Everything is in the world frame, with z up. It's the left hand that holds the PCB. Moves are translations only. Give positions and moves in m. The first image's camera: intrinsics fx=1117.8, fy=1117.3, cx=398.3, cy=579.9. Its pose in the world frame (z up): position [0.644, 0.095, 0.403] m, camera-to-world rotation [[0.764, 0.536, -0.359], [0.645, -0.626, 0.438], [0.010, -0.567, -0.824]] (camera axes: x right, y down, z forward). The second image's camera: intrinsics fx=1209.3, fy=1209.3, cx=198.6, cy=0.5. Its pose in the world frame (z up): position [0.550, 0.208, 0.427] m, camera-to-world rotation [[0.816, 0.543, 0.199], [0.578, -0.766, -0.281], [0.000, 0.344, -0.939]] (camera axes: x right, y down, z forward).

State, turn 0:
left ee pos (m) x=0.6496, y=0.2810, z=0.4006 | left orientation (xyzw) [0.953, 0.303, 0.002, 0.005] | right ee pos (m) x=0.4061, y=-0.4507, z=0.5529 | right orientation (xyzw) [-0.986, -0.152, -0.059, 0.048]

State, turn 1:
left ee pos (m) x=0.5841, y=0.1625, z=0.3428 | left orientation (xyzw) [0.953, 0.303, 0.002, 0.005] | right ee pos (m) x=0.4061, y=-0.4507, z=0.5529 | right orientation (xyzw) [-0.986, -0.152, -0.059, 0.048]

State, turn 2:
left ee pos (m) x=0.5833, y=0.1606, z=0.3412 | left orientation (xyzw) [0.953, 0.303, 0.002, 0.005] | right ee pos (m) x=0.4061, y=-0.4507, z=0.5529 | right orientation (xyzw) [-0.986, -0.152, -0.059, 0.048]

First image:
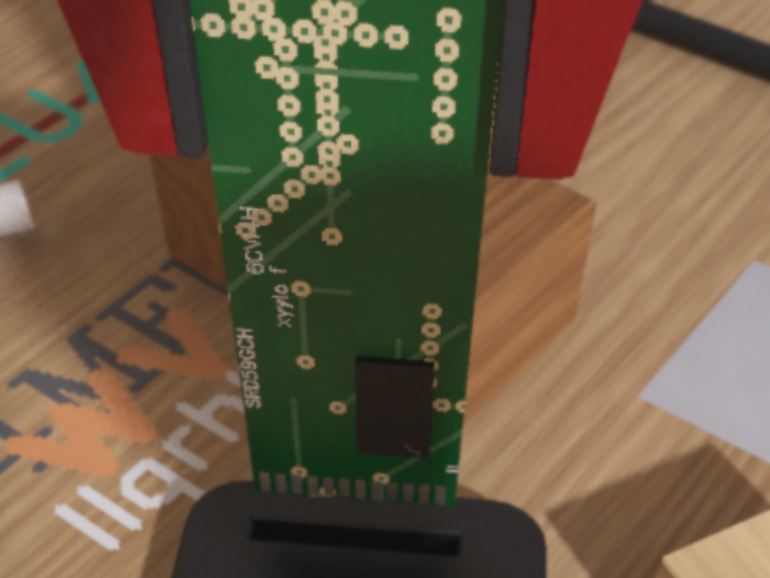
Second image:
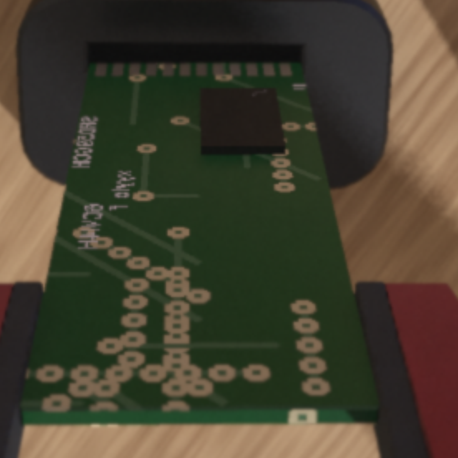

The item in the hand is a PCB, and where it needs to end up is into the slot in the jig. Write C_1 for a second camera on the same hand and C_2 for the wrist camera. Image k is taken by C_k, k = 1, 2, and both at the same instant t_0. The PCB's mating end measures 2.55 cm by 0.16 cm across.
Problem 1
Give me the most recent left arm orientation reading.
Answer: [0.953, 0.303, 0.002, 0.005]

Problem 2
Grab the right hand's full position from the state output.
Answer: x=0.4061, y=-0.4507, z=0.5529

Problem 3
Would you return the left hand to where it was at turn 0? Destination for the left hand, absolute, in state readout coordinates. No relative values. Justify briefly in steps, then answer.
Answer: Now at x=0.5833, y=0.1606, z=0.3412
Move by x=0.0663, y=0.1204, z=0.0594
x: 0.5833 + 0.0663 = 0.6496
y: 0.1606 + 0.1204 = 0.2810
z: 0.3412 + 0.0594 = 0.4006
Final answer: x=0.6496, y=0.2810, z=0.4006

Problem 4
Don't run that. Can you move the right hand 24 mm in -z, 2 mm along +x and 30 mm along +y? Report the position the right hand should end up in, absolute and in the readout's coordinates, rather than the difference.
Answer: x=0.4081, y=-0.4207, z=0.5289

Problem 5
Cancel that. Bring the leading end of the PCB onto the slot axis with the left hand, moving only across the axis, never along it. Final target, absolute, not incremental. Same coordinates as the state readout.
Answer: x=0.5840, y=0.1594, z=0.3412
